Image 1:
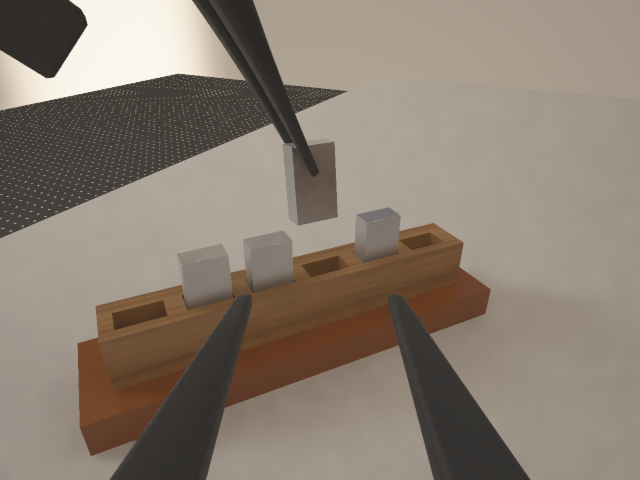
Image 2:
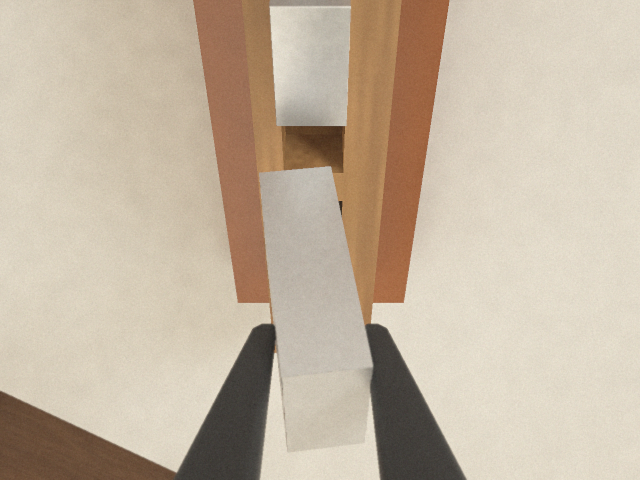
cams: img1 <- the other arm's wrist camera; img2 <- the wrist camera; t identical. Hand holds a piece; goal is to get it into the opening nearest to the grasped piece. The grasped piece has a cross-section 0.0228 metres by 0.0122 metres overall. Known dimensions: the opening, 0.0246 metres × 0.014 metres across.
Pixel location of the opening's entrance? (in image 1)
(325, 265)
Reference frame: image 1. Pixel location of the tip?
(313, 218)
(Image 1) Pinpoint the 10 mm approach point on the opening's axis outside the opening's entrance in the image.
(325, 251)
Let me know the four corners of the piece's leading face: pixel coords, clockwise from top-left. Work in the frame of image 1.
(289, 219), (327, 210), (337, 217), (298, 225)
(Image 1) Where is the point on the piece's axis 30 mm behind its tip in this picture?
(309, 161)
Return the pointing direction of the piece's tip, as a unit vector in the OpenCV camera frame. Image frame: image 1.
[0.06, 0.92, 0.38]
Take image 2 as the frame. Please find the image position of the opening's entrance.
(313, 132)
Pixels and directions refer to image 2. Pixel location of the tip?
(296, 215)
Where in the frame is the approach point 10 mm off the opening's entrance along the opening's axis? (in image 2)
(312, 162)
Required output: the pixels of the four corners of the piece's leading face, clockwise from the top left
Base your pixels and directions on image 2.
(258, 172), (330, 165), (329, 252), (266, 259)
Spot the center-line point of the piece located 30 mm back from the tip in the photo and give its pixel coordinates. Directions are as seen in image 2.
(318, 356)
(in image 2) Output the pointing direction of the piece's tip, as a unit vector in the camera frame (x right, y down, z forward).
[-0.13, -0.74, 0.66]
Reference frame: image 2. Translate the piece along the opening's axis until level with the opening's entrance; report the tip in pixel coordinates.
(300, 100)
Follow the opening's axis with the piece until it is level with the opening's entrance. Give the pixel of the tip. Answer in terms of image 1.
(313, 271)
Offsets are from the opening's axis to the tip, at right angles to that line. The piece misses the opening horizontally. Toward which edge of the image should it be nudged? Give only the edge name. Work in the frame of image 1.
right
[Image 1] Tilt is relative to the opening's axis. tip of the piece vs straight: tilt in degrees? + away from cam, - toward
-7°
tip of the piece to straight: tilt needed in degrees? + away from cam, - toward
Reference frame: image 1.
+7°
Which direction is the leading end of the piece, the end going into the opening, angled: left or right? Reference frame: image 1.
right
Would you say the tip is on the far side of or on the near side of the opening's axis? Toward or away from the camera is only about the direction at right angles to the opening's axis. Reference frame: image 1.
near side
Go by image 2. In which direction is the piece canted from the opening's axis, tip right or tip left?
left
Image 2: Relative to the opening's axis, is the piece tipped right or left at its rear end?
right
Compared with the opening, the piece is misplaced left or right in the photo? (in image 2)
Left
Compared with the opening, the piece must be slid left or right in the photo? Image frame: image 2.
Right
